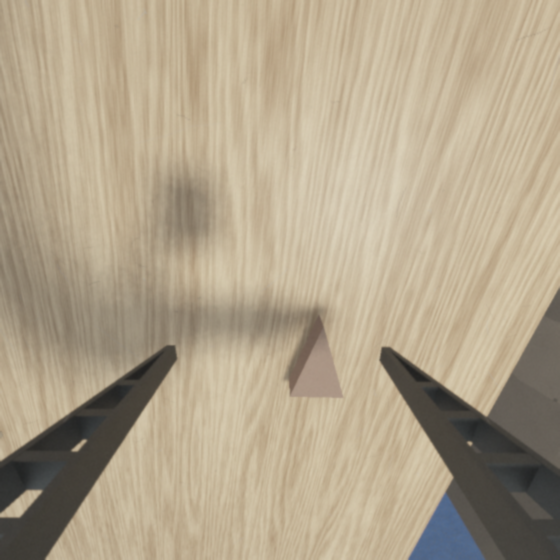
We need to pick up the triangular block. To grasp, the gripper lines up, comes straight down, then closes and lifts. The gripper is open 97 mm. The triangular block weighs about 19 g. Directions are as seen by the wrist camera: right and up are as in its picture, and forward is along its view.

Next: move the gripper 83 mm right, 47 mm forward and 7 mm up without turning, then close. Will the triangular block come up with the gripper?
No

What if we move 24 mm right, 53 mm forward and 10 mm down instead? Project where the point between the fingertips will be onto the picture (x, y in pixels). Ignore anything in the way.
(312, 341)

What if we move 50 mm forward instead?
(279, 328)
